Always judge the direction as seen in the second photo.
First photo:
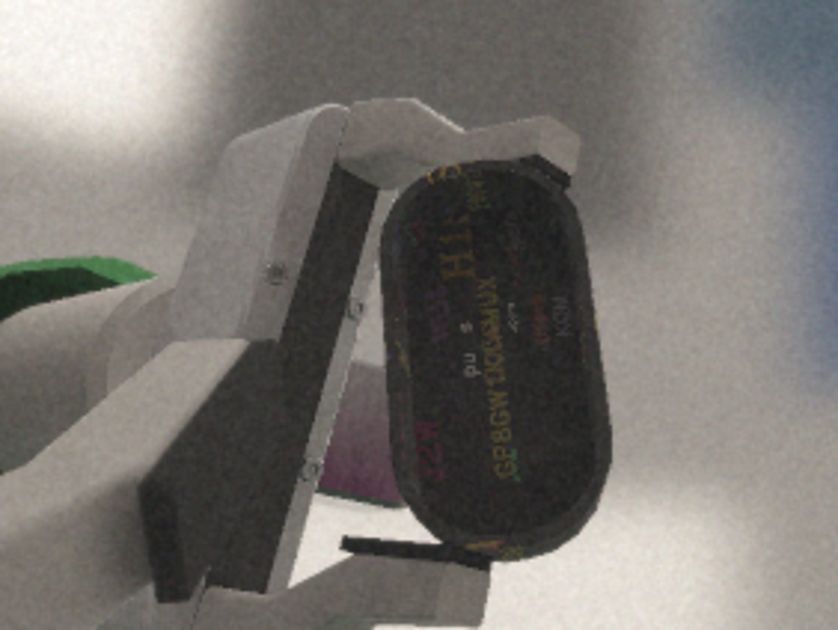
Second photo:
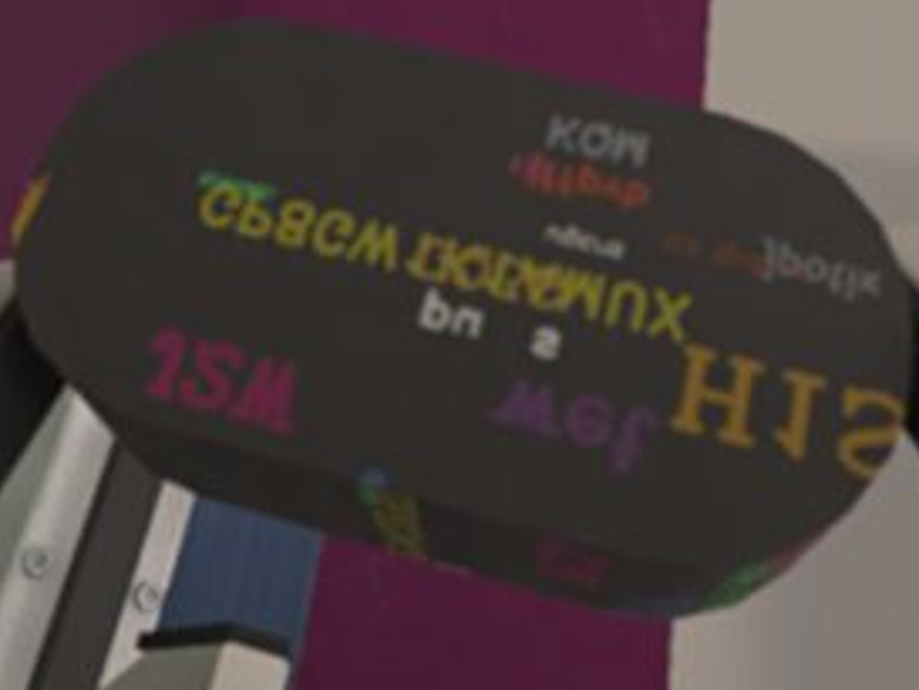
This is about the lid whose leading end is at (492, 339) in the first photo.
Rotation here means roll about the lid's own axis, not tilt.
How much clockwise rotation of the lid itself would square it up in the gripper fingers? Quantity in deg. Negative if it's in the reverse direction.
-18
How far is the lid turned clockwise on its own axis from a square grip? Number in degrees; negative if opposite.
18
